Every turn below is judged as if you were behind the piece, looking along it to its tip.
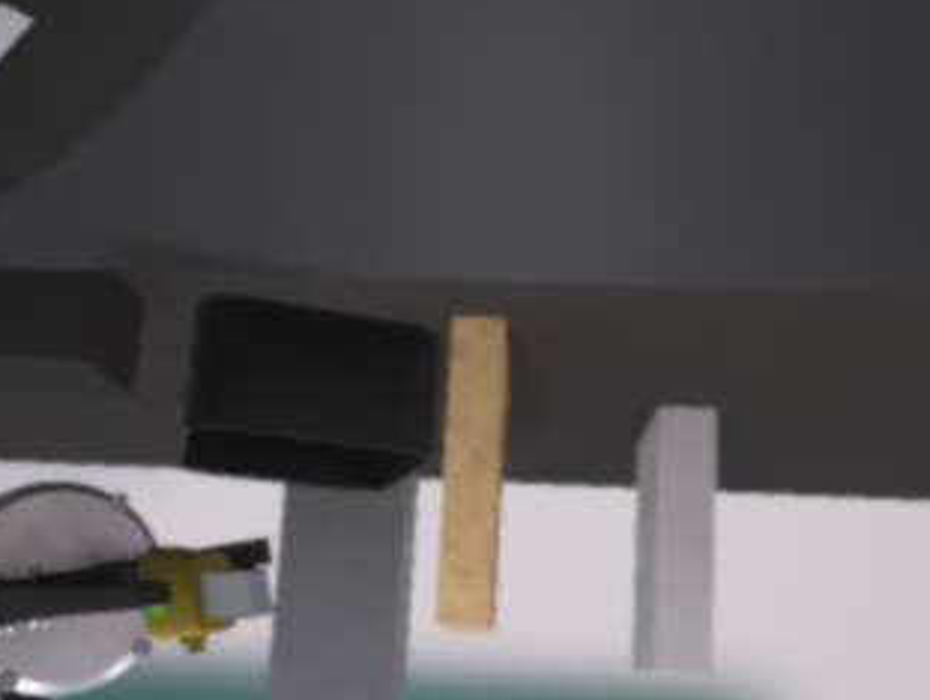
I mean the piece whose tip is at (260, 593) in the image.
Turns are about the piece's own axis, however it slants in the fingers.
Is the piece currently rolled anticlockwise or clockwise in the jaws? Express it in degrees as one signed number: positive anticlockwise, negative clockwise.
0

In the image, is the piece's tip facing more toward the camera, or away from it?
Toward
